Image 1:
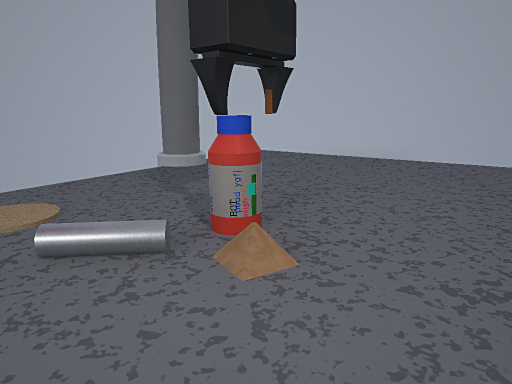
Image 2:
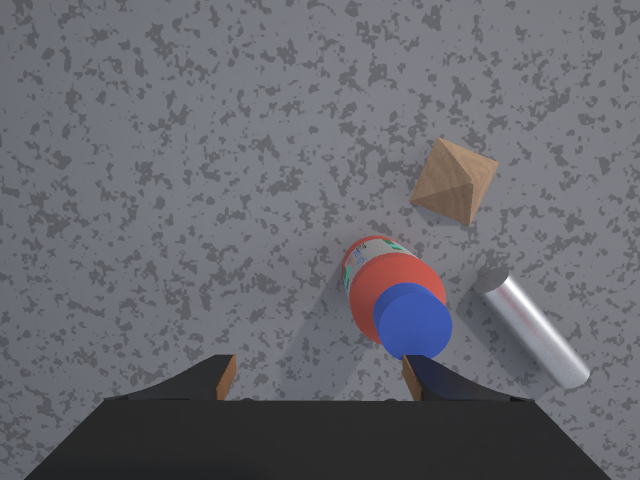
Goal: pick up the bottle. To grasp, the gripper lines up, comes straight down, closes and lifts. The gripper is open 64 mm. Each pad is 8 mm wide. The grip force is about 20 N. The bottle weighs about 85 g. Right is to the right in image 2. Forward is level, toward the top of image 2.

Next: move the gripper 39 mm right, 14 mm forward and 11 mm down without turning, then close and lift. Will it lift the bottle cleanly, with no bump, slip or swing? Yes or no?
Yes
